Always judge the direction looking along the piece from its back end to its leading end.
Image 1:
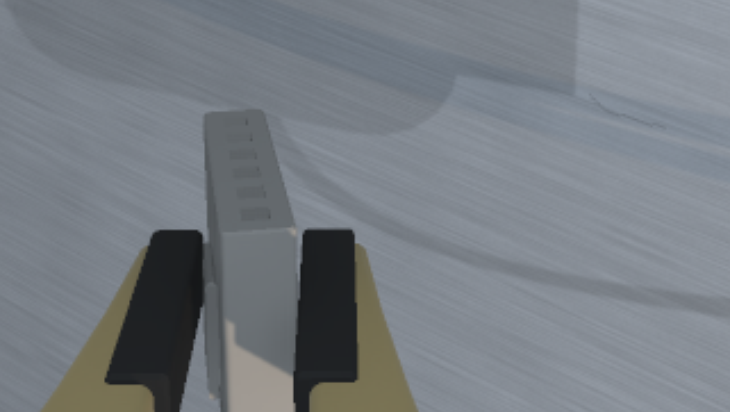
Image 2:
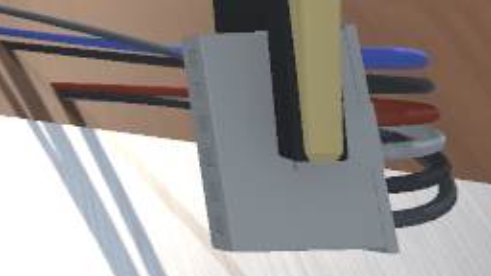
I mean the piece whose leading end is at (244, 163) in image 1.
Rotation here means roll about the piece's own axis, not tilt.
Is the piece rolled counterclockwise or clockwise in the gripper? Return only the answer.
clockwise

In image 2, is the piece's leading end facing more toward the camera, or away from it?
toward
